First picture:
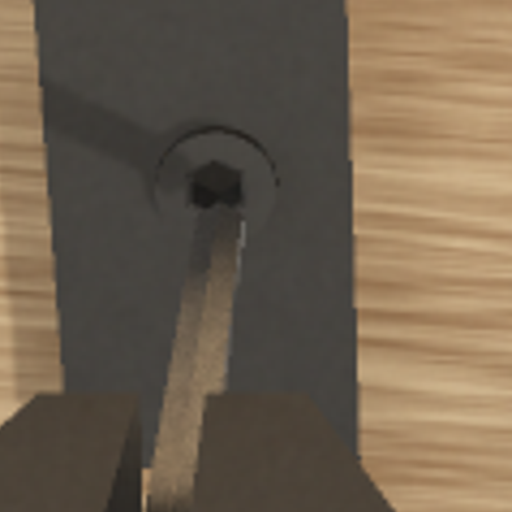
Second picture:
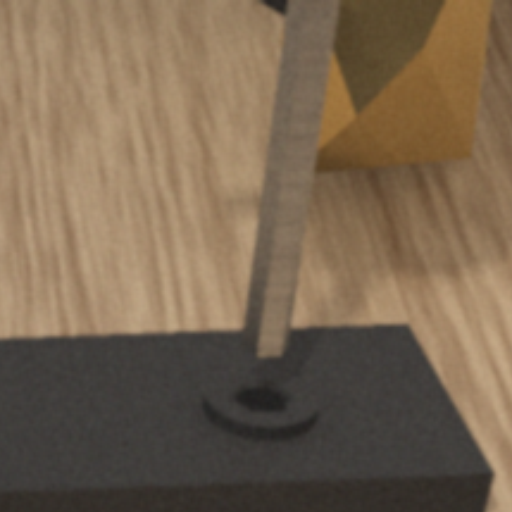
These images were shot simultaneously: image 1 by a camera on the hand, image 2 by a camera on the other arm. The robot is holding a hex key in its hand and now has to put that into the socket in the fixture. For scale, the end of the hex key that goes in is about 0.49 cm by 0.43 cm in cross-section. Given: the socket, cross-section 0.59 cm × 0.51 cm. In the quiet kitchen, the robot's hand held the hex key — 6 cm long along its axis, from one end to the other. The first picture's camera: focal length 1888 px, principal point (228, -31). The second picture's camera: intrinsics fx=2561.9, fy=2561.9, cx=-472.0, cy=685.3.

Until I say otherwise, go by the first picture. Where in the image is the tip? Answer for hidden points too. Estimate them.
(220, 224)
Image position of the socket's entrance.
(215, 190)
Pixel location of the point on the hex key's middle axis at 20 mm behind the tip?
(205, 327)
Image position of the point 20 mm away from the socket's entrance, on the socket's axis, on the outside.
(210, 280)
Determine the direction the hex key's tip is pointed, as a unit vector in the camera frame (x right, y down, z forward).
[0.06, -0.30, 0.95]
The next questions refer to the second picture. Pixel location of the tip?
(264, 349)
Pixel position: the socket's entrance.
(262, 396)
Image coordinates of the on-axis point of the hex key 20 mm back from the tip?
(289, 172)
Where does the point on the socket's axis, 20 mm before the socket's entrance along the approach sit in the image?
(292, 228)
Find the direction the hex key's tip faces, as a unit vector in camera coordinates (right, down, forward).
[0.04, 0.81, 0.59]
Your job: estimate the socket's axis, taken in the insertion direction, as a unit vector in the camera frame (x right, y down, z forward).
[0.02, 0.78, 0.63]
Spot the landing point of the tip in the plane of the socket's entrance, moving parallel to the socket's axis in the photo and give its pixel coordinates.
(254, 399)
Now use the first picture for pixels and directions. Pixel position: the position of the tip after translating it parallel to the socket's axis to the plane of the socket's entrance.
(221, 198)
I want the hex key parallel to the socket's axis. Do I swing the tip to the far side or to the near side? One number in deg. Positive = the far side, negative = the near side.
1.3
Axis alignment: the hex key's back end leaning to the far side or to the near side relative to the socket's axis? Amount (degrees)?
1.3 deg to the far side
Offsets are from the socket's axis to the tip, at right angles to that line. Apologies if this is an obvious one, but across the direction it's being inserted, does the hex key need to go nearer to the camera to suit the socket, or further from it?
nearer
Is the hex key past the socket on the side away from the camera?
Yes
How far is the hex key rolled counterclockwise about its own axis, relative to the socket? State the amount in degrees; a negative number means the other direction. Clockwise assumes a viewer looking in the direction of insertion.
-1.9
